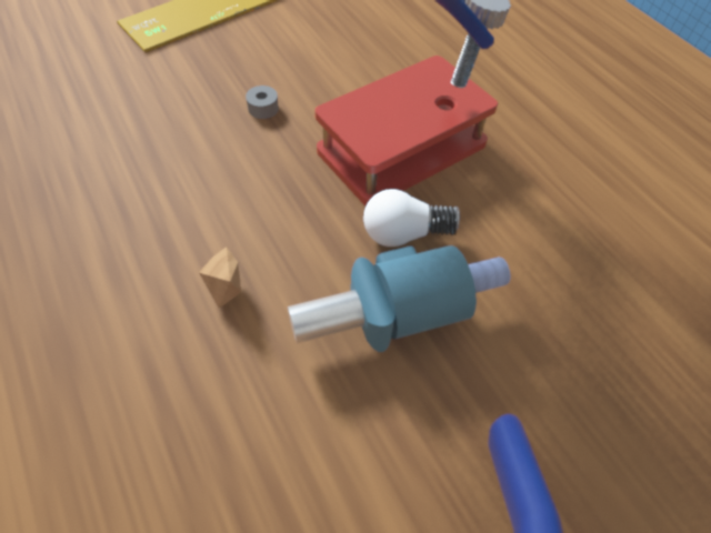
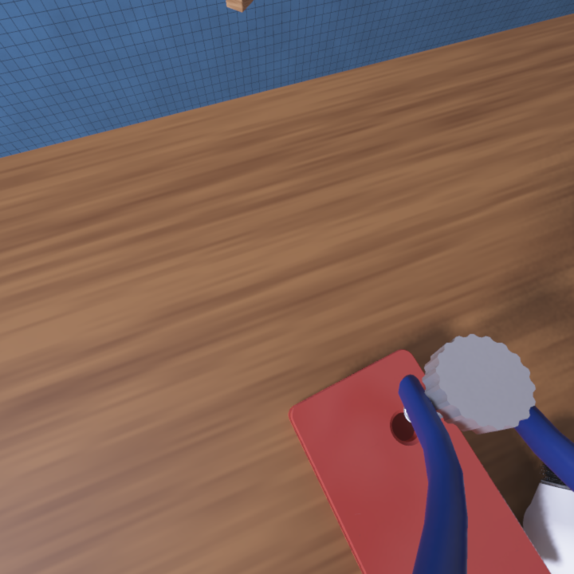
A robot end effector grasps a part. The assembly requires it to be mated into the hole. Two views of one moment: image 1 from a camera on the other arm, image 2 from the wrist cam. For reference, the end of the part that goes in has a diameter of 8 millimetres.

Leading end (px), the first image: x=458, y=83
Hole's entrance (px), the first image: x=446, y=102
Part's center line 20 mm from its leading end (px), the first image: x=472, y=45
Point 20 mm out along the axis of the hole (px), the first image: x=452, y=68
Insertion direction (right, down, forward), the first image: [-0.02, 0.55, 0.83]
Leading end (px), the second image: x=415, y=412
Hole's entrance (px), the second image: x=406, y=426
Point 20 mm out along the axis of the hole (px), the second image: x=433, y=429
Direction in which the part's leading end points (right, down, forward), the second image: [0.02, 0.49, 0.87]
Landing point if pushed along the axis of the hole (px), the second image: x=403, y=412
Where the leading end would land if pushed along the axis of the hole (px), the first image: x=454, y=101

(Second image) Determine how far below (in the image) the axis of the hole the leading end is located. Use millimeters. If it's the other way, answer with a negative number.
-4.7

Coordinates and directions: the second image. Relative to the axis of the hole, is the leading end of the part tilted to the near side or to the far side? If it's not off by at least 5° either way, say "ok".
ok

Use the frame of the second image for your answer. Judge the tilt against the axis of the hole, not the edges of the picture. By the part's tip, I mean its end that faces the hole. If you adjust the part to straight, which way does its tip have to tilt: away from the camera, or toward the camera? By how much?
Toward the camera, 3 degrees

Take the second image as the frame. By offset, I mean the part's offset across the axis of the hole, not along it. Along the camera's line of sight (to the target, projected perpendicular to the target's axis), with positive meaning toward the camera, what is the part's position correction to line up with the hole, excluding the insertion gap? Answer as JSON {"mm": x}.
{"mm": -0.8}

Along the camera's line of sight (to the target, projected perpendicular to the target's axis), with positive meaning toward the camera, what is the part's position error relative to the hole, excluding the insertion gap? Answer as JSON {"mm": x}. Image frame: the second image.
{"mm": 0.8}

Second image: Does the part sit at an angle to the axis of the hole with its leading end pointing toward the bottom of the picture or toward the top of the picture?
Down

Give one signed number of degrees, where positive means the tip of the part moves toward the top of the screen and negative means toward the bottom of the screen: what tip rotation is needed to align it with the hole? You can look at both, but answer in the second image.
9
